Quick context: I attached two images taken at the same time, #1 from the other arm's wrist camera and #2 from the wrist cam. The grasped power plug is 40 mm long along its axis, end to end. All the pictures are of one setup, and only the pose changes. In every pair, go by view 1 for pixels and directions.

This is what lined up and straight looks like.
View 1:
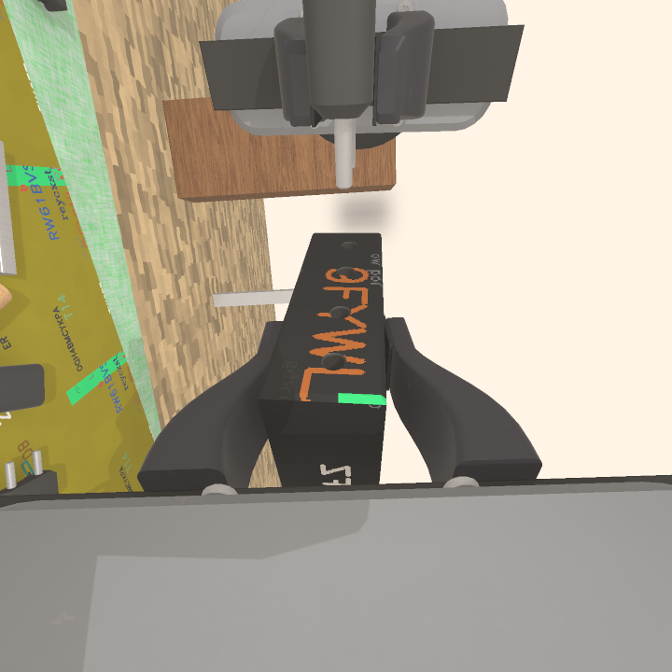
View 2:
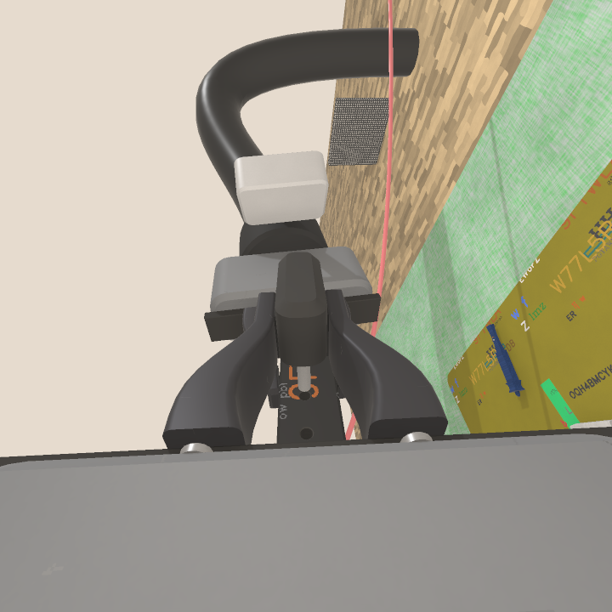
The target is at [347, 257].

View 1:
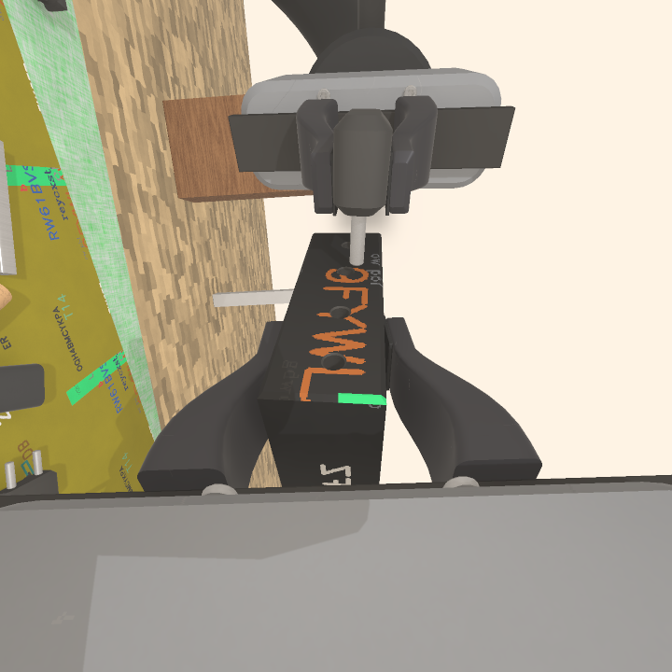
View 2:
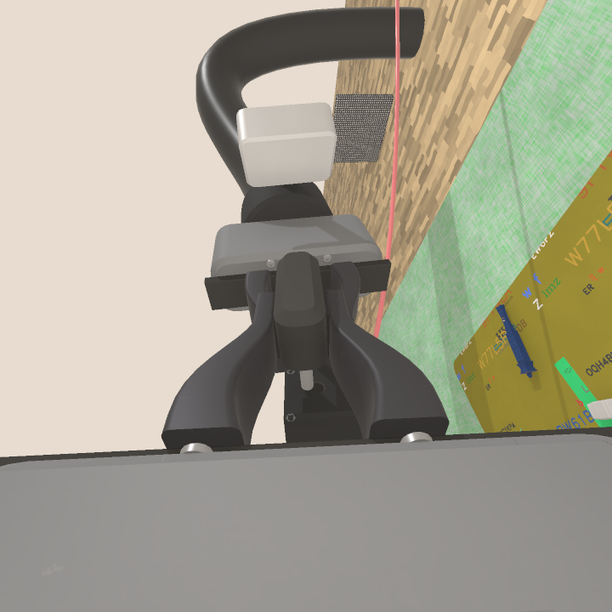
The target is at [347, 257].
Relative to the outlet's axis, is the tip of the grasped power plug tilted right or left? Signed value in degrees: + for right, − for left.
-3
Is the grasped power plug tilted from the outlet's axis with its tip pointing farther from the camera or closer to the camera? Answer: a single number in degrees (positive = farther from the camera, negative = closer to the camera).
-4
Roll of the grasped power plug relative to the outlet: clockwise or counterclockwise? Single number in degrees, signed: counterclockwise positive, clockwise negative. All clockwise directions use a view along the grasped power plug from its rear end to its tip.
0
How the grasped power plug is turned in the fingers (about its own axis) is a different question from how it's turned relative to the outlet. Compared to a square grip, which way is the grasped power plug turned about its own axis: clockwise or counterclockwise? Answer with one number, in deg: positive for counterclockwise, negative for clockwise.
0
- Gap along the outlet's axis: 1.8 mm

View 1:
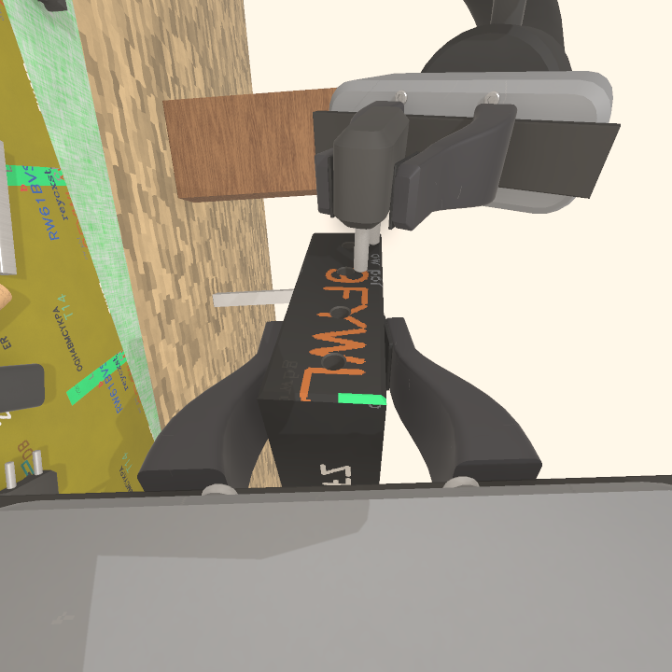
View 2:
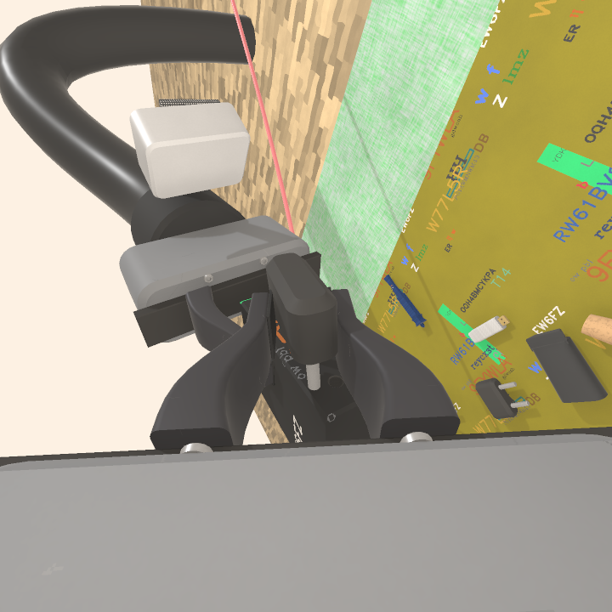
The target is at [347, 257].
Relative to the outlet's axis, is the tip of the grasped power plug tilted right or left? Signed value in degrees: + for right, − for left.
-2
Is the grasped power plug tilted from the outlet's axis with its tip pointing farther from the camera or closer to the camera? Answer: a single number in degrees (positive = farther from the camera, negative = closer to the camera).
2
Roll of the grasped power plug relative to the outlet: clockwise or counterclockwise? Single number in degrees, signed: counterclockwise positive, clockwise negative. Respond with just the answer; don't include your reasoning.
-12
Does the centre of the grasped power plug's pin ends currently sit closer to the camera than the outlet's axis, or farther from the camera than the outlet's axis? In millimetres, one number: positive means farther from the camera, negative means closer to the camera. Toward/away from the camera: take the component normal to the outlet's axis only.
-0.8
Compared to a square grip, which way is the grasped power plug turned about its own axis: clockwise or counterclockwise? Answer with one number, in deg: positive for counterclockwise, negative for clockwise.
15
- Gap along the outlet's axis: 1.0 mm

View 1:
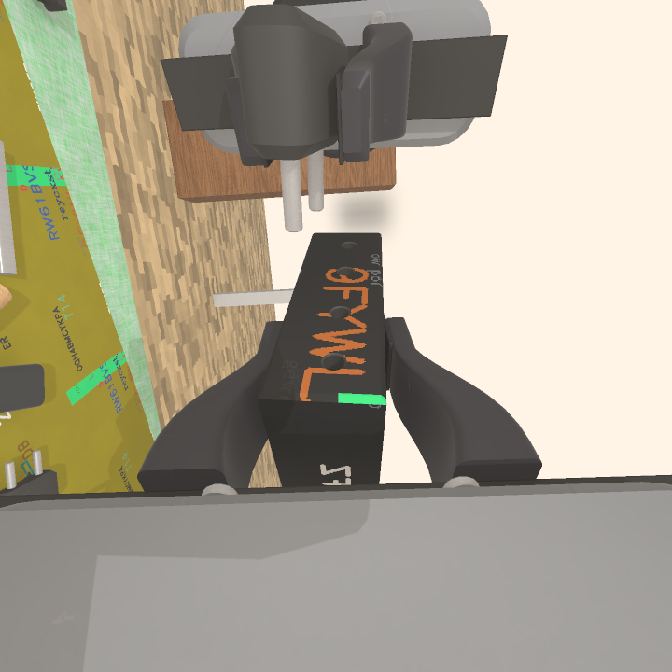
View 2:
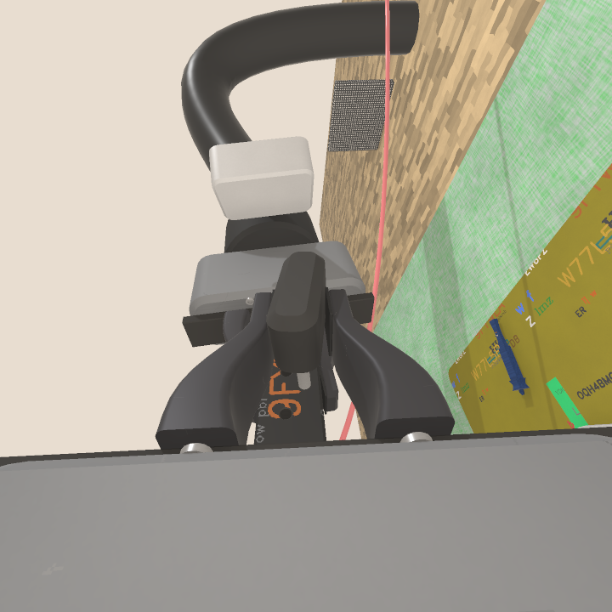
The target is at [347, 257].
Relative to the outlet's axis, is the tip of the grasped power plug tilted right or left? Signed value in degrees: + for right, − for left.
-3
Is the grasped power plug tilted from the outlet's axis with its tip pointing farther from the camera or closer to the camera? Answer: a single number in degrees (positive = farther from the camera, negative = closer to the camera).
-4
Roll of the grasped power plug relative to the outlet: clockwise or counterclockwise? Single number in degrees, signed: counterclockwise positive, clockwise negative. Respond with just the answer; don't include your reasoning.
-9
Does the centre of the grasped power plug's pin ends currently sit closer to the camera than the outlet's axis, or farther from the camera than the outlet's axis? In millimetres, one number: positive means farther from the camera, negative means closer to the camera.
-15.2
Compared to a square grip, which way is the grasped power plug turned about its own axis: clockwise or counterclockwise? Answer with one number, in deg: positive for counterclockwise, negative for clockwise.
-9
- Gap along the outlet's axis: 19.6 mm
